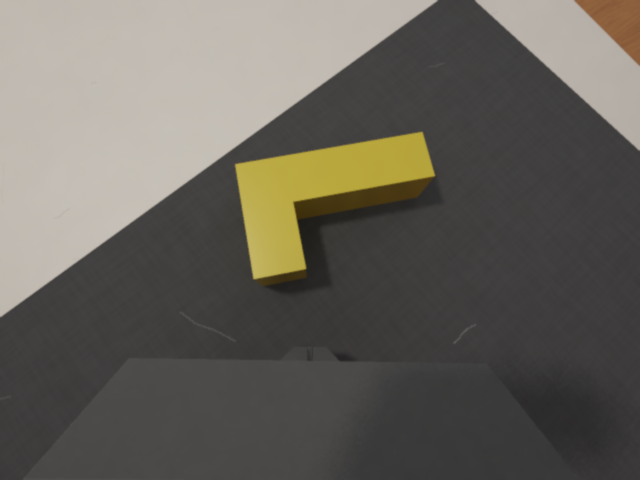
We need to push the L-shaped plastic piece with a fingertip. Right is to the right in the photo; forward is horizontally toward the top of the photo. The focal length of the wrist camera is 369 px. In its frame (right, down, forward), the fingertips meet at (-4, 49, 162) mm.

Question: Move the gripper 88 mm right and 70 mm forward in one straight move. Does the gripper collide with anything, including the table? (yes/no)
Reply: no
